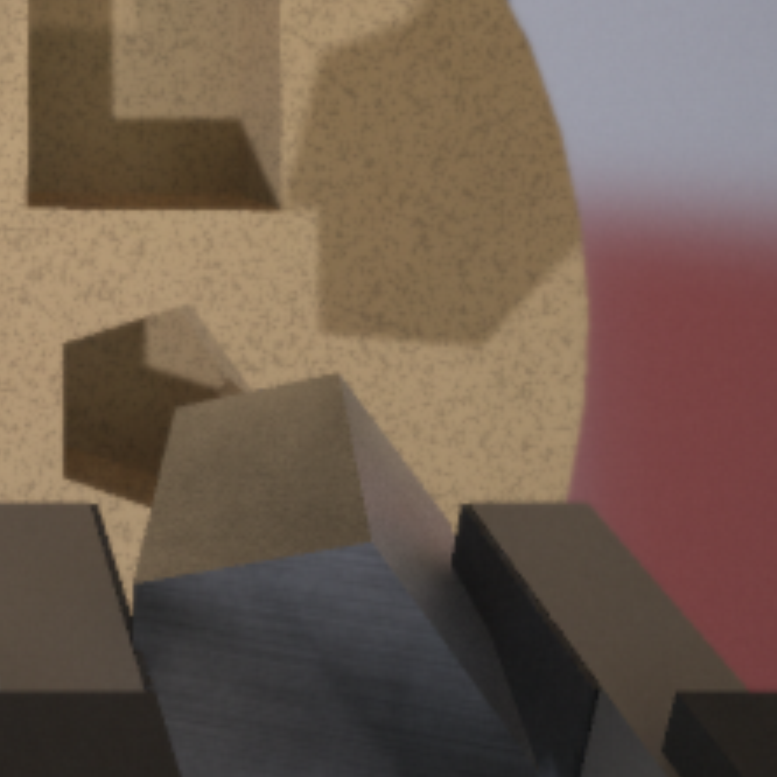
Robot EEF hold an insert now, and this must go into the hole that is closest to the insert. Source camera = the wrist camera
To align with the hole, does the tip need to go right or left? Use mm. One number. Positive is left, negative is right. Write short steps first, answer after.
Tip at [294, 502], hole at [154, 411]
Gap along the axis ≈ 37.5 mm
Pushed straight in, it lands at [201, 408]
Its miss has a component of 46.7 px right
Scale that way ≈ 6.54 px/mm
Offset = 46.7 / 6.54 = 7.1 mm
Final answer: 7.1
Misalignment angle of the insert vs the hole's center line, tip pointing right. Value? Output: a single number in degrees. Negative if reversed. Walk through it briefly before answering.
Tip at [294, 502]
50 mm back along its center line: [304, 719]
If it were straight, that would be at [524, 736]
The difference has a component of 203.4 px left
At about 12.04 px/mm, that's 203.4 / 12.04 = 16.9 mm
Its back end leans asin(16.9 / 50) = 20° that way, so its tip points right
Final answer: 20
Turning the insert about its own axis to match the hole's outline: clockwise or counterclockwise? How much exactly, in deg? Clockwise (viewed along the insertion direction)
1° clockwise
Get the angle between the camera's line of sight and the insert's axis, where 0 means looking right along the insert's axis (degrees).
20
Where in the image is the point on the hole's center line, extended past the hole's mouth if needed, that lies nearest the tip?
[235, 505]
